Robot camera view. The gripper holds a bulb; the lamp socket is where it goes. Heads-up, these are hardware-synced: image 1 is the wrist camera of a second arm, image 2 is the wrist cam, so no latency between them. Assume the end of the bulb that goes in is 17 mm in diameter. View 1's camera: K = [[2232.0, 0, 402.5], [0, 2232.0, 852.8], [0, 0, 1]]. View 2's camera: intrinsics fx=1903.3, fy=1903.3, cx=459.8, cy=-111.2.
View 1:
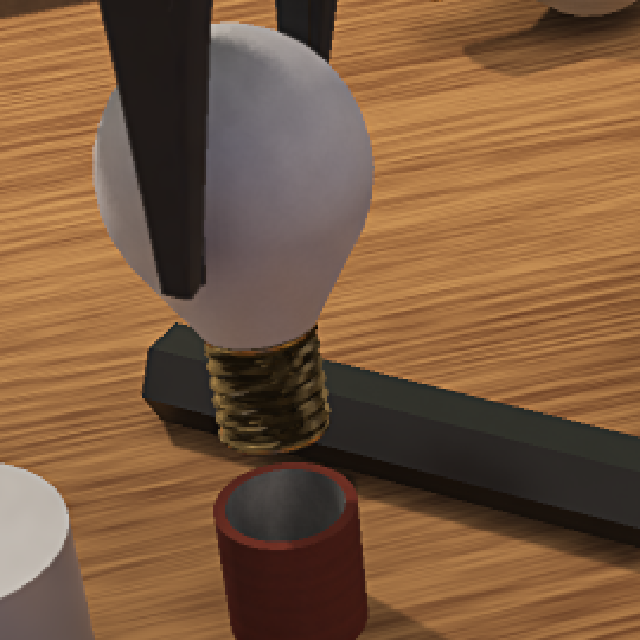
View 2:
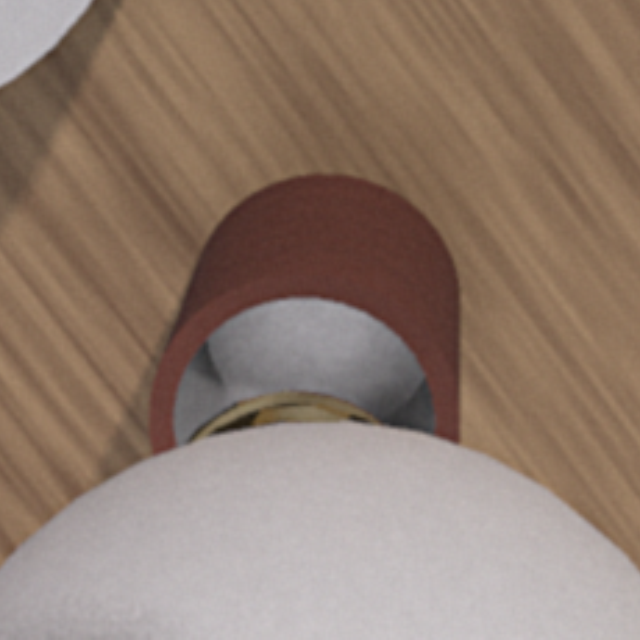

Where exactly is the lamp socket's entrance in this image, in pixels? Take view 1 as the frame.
[285, 504]
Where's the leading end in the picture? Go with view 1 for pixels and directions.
[275, 430]
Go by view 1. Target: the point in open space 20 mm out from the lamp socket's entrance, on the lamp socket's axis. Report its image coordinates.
[271, 392]
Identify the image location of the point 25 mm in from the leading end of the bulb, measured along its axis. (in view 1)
[249, 270]
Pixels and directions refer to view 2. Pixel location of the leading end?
[291, 514]
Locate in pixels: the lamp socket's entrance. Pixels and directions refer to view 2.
[304, 422]
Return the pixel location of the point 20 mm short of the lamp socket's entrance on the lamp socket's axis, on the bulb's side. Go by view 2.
[277, 572]
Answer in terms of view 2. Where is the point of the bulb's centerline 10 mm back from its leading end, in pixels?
[295, 583]
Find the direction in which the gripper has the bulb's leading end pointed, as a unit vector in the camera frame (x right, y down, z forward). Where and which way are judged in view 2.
[-0.11, -0.08, 0.99]
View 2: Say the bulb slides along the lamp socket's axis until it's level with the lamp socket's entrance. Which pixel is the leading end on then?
[308, 420]
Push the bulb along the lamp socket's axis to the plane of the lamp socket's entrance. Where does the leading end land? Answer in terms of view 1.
[285, 503]
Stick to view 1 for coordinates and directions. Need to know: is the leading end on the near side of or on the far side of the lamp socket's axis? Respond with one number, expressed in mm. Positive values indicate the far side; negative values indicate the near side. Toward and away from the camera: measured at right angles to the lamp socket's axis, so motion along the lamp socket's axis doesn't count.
0
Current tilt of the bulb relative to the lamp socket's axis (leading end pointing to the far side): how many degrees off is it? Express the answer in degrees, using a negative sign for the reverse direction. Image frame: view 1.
-8.1
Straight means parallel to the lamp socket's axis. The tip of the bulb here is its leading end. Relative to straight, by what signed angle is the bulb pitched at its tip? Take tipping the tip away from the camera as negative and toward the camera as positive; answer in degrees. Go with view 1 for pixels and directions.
+8.1°
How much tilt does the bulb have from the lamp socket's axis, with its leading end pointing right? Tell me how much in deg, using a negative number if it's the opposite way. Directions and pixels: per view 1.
1.9
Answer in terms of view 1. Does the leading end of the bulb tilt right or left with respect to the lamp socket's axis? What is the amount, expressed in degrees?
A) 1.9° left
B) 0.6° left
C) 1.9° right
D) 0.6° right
C
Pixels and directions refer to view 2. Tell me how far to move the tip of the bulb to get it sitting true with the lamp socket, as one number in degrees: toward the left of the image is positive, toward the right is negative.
-5.4°
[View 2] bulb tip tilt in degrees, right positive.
-5.4
